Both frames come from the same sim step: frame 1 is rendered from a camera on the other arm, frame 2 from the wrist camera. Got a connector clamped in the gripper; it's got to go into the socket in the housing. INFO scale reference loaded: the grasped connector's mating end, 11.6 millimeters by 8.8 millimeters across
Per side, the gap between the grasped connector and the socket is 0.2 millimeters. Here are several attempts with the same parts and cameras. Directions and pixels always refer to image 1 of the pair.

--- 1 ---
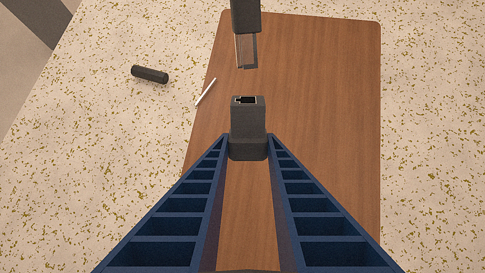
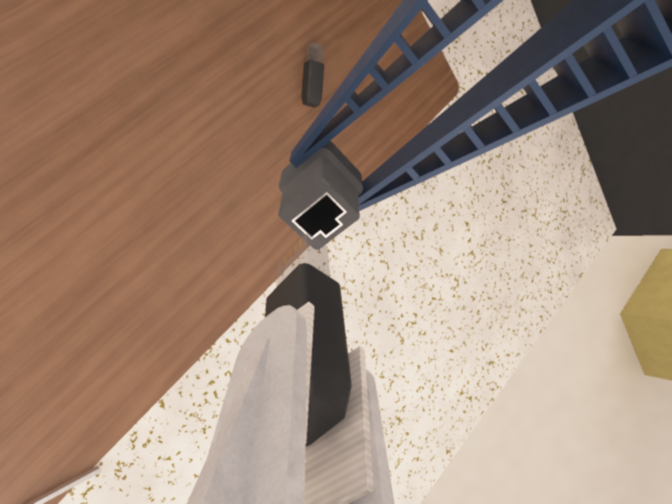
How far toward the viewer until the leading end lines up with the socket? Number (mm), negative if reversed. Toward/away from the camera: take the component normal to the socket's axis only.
4.5
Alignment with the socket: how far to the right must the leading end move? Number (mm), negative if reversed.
-0.5
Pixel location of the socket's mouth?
[247, 99]

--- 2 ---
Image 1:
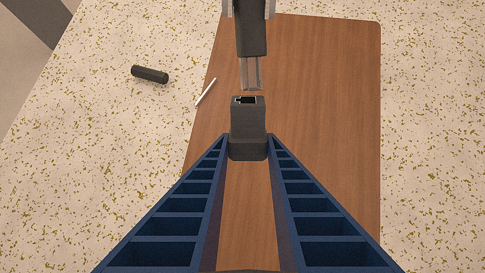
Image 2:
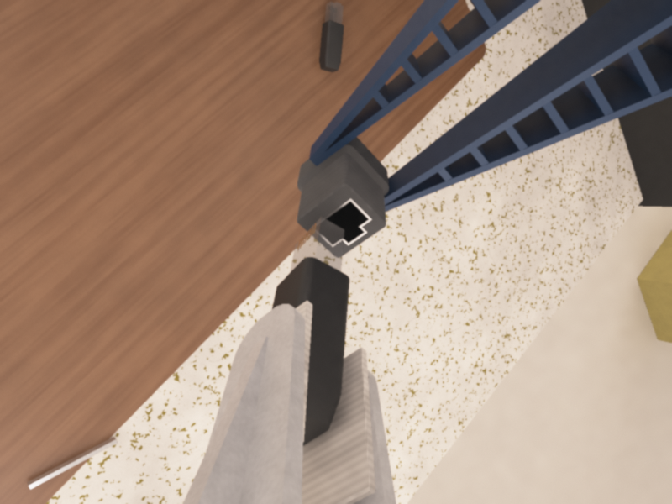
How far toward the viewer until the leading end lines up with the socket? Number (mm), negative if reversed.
4.8
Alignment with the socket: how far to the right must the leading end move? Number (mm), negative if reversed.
-2.5
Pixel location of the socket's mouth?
[247, 99]

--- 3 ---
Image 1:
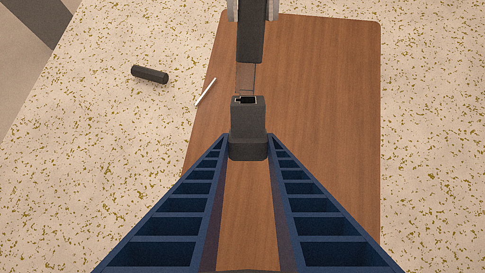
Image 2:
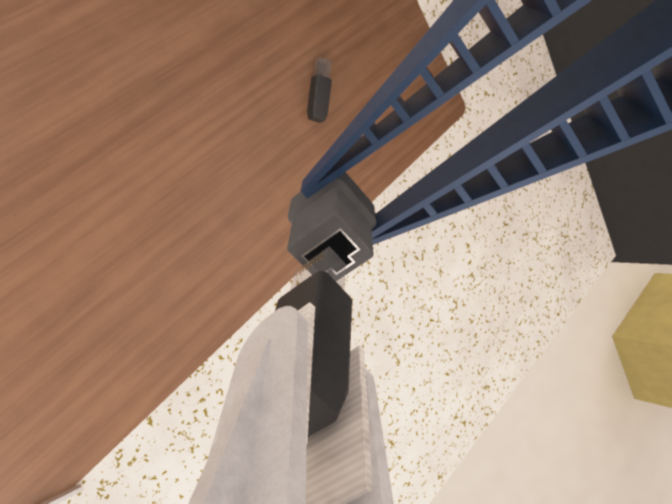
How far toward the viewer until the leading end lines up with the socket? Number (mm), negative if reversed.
3.8
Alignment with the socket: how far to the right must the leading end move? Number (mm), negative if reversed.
0.6
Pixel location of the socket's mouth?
[247, 99]
